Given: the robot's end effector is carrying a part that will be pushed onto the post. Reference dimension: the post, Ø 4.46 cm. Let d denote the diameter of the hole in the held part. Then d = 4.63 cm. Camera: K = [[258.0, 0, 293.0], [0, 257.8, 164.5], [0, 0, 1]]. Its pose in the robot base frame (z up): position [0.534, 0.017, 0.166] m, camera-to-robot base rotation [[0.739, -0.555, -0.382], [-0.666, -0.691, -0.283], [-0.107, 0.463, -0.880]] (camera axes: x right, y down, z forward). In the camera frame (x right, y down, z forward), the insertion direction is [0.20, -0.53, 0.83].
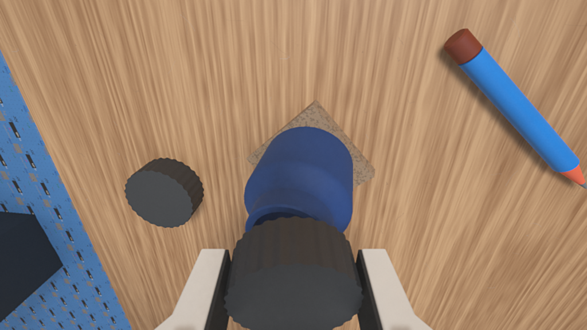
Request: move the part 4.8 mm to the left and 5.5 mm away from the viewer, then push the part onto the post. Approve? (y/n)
No. Tilt the part's back end 13 deg to the left, pivoting on its leading end. Then make that move, and push it straight on.
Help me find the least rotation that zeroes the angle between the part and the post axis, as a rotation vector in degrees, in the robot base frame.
[-10, -9, -1]
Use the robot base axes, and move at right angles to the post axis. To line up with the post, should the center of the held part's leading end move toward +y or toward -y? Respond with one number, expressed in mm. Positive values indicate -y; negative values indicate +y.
-0.5
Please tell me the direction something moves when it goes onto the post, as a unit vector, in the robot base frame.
[0.12, 0.00, -0.99]
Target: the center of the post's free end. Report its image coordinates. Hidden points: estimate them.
(287, 239)
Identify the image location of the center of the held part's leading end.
(292, 258)
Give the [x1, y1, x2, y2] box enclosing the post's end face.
[246, 206, 330, 267]
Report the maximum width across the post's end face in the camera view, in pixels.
86
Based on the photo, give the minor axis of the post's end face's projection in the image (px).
57
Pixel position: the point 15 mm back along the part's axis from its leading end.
(293, 291)
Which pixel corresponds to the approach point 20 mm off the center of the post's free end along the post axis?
(276, 275)
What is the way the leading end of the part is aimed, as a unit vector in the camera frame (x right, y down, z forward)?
[-0.03, -0.56, 0.83]
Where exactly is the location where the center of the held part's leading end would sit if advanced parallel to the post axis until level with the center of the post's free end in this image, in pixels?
(298, 235)
